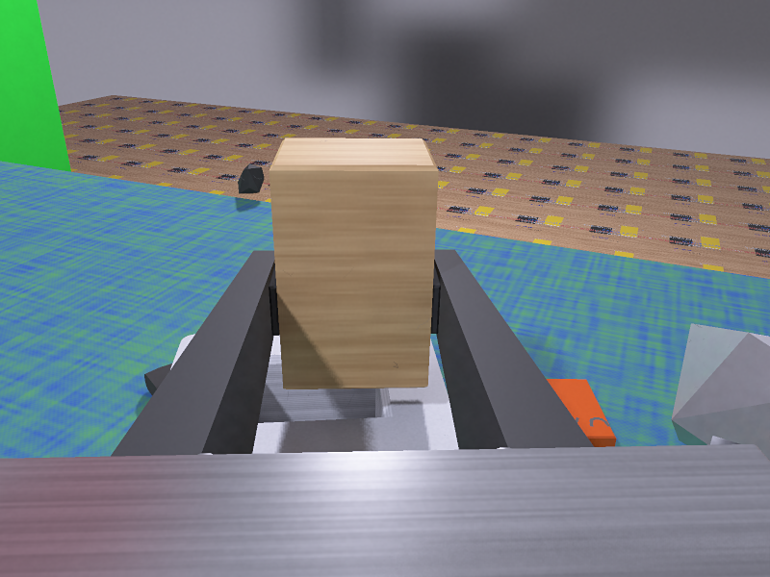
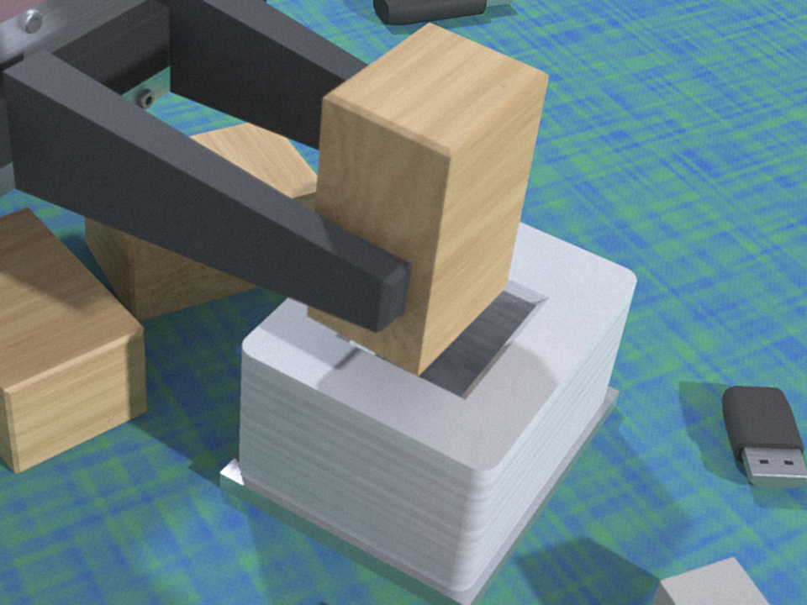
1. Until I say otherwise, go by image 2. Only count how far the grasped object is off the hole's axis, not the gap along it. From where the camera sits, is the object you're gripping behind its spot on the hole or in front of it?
In front
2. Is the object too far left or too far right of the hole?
left
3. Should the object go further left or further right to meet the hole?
right
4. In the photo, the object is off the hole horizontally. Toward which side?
The left side
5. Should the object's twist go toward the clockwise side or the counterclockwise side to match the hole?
counterclockwise
